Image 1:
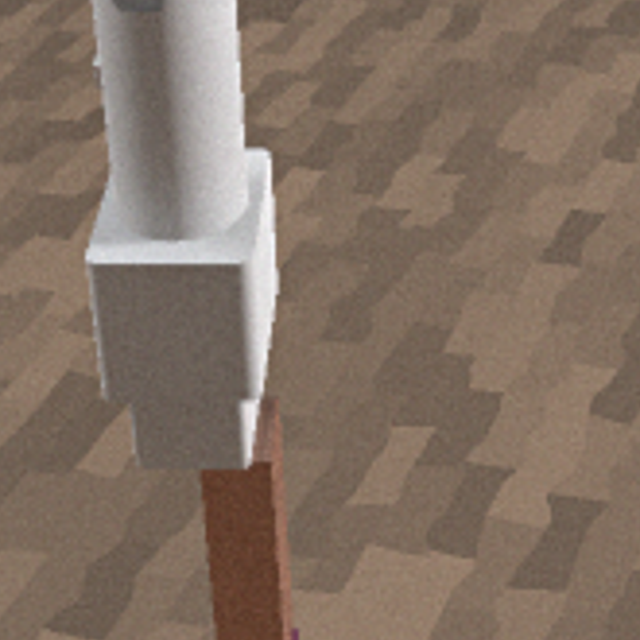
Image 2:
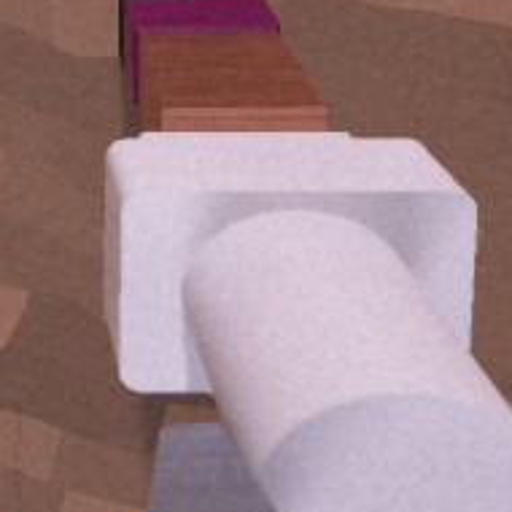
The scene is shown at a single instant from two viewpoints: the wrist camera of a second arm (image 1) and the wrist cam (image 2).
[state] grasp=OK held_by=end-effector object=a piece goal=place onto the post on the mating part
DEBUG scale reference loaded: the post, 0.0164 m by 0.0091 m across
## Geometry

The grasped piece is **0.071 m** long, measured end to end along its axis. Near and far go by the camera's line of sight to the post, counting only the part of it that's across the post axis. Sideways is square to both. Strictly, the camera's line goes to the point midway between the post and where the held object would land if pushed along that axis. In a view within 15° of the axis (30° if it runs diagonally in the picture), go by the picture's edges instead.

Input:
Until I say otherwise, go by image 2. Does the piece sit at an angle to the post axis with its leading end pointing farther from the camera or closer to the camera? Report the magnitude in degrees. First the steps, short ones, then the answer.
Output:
If it were straight, the piece would be seen about 19° from end-on
It's seen about 19° from end-on
Its rear end leans 19 - 19 = 0°
=> 0°
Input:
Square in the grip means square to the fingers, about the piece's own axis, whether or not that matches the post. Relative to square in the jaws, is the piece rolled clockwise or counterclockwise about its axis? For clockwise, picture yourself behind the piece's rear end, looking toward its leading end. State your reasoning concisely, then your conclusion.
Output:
Across its leading end, its midline runs from [136, 196] to [350, 197]
Square in the fingers, that would run from [136, 201] to [350, 192]
So it's rolled about 3° clockwise
=> Clockwise
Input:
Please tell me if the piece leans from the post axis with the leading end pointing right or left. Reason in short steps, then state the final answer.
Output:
Leading end at [242, 196]
50 mm back along its center line: [341, 382]
If it were straight, that would be at [318, 389]
The difference has a component of 24.1 px right
At about 13.23 px/mm, that's 24.1 / 13.23 = 1.8 mm
Its rear end leans asin(1.8 / 50) = 2° that way, so its leading end points left
=> Left
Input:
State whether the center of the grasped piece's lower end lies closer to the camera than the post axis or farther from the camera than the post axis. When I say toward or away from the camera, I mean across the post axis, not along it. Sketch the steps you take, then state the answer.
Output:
Image 2: leading end at [242, 196], post at [242, 149]
Image 1: leading end at [200, 424], post at [239, 428]
Let g be the gap along the axis, d the offset away from image 2's camera, and s the offset to the right in image 2
s ≈ -1.8 mm
In image 2 it looks 4.5 mm out along the axis: 0.3 g + 0.95 d + 0.01 s = 4.5
In image 1 it looks 0.9 mm out along the axis: 0.87 g - 0.13 d - 0.47 s = 0.9
Solving: g = 0.7 mm, d = 4.5 mm
=> Farther
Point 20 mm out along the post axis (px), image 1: [227, 282]
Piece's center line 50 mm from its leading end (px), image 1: [166, 29]
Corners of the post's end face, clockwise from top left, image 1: [209, 398], [278, 396], [271, 460], [198, 462]
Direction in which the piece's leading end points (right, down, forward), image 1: [0.03, 0.74, 0.68]
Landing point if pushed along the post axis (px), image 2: [241, 194]
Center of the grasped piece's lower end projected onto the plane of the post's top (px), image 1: [201, 429]
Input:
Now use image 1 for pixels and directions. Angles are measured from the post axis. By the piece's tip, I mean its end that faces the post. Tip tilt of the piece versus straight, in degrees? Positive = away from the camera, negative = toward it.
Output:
+2°
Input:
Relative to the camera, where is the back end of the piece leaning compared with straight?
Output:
Toward the camera
